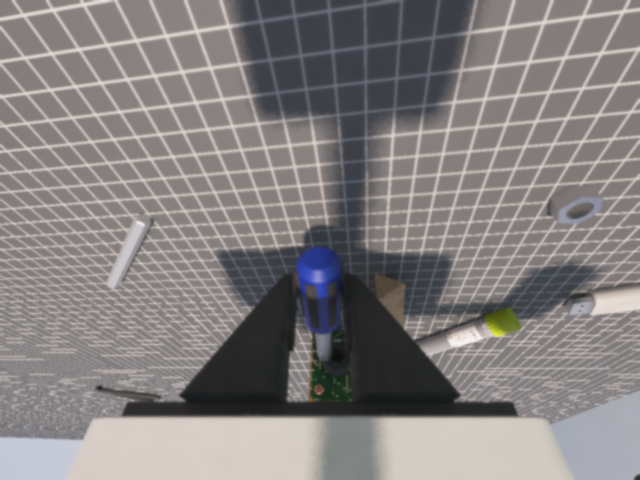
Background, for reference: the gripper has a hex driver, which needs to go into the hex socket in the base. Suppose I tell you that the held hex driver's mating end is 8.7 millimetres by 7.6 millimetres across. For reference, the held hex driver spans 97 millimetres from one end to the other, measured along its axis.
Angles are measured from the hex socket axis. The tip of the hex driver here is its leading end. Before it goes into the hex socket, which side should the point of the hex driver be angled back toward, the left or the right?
It should be angled back toward the left.

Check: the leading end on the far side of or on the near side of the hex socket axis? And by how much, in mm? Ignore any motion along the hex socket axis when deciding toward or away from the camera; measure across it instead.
near side, 2.9 mm

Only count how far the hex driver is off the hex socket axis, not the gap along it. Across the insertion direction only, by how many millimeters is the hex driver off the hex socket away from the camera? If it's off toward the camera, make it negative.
-2.9 mm

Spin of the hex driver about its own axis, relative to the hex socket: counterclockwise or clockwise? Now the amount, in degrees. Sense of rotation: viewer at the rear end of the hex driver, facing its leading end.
counterclockwise, 2 degrees

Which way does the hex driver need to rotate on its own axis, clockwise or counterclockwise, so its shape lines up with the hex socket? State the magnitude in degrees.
clockwise, 2 degrees

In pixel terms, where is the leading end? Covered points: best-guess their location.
(324, 354)

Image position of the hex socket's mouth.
(337, 355)

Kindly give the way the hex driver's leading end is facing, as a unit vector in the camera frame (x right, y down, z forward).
[0.04, 0.66, 0.75]

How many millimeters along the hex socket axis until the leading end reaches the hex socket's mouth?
6.5 mm

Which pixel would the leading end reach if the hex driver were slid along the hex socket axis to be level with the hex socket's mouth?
(324, 358)
